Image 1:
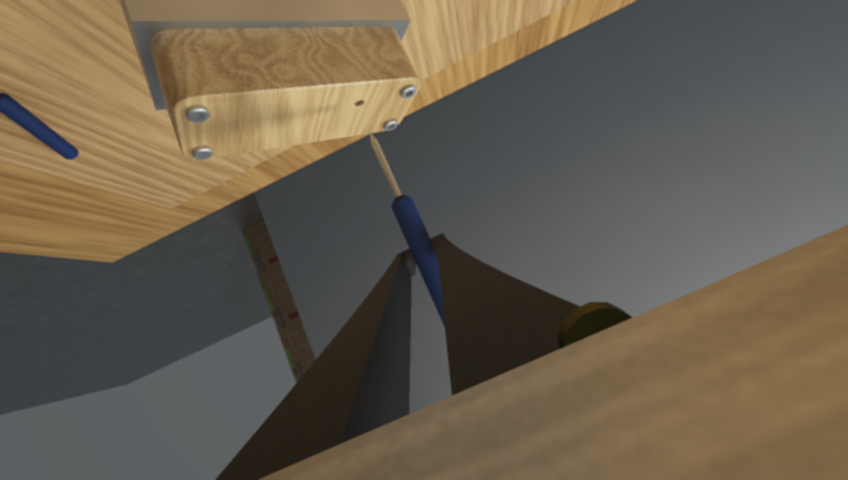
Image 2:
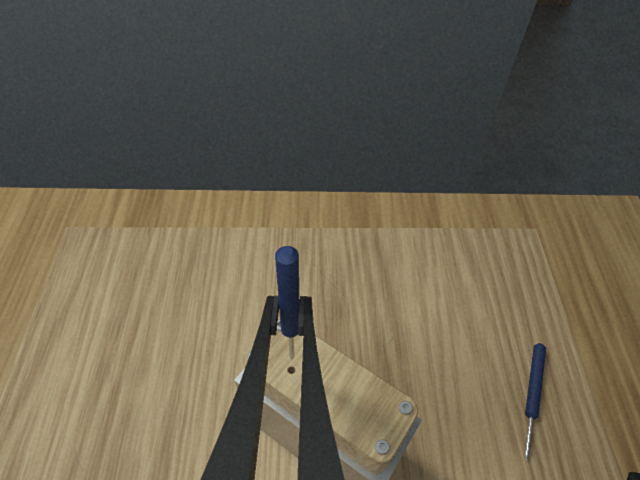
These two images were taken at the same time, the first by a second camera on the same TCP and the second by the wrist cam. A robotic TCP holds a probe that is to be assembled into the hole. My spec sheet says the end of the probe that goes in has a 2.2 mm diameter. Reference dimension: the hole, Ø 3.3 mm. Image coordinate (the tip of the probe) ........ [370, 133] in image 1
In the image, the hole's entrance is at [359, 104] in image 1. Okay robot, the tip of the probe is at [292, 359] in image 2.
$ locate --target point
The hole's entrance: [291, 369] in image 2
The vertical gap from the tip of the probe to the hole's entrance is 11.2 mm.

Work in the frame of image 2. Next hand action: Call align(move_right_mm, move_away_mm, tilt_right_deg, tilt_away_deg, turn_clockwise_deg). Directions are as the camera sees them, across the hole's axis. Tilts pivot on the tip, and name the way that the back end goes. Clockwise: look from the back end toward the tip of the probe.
align(-0.5, 0.2, 0, -3, 0)
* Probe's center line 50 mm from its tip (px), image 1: [433, 273]
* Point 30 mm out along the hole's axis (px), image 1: [394, 182]
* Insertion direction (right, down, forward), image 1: [-0.40, -0.89, 0.19]
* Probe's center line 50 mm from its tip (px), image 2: [288, 292]
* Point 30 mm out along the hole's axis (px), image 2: [289, 339]
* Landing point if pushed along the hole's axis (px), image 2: [292, 370]
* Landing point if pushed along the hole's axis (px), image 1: [357, 104]
